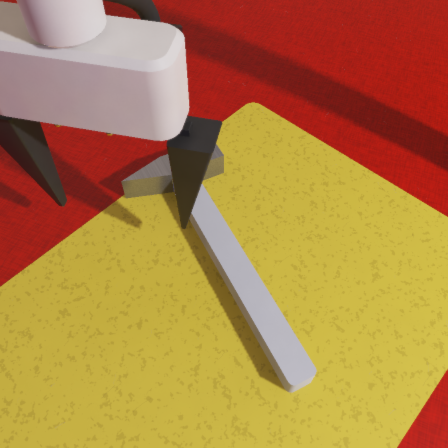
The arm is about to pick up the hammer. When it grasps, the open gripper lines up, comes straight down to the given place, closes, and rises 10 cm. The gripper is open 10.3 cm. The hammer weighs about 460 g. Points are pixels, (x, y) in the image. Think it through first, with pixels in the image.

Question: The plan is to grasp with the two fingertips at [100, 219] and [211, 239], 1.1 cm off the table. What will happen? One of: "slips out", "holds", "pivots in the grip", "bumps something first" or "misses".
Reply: Way in: a finger hits the hammer at [213, 238].
Answer: bumps something first
